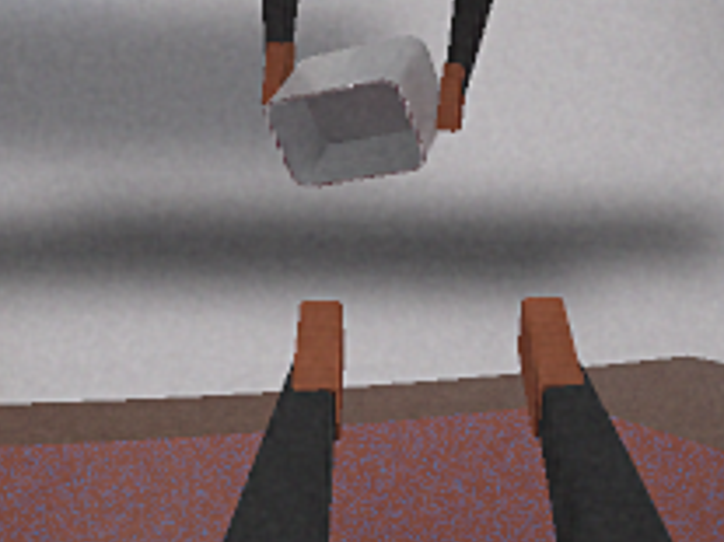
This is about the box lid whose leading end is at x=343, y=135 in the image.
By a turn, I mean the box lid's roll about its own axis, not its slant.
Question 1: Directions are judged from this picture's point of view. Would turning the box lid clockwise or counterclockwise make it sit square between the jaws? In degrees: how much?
clockwise, 20°
